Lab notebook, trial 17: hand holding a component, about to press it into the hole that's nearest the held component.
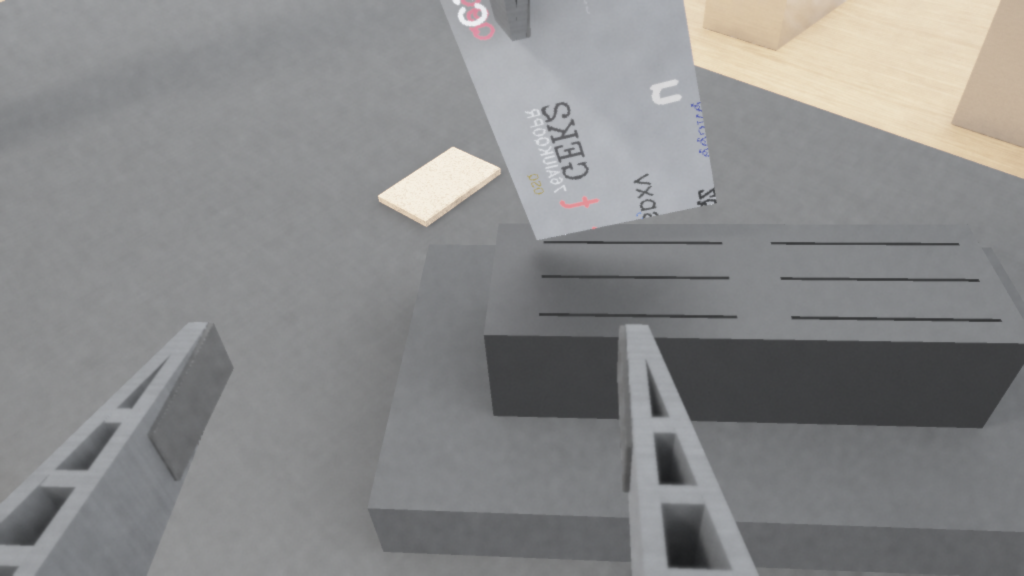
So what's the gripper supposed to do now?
Tilt the component's top 14° to the right and 4° further from the camera, pivoting on its tip. Shift the component 2.8 mm to the right and 1.5 mm further from the camera. Then guide it straight in.
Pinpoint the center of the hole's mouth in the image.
[632, 242]
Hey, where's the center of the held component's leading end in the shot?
[624, 221]
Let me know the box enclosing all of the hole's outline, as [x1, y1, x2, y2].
[546, 240, 719, 244]
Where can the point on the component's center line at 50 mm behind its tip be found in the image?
[583, 77]
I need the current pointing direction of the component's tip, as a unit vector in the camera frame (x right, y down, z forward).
[0.31, 0.66, 0.68]
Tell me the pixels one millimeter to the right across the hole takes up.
3.3
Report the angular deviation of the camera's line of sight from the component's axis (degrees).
49°
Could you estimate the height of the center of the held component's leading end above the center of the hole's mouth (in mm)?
9.2 mm
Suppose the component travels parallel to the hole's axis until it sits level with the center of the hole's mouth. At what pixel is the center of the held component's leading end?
[622, 245]
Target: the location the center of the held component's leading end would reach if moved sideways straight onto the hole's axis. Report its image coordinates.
[633, 219]
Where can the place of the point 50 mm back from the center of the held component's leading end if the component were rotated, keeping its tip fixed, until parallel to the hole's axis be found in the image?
[634, 65]
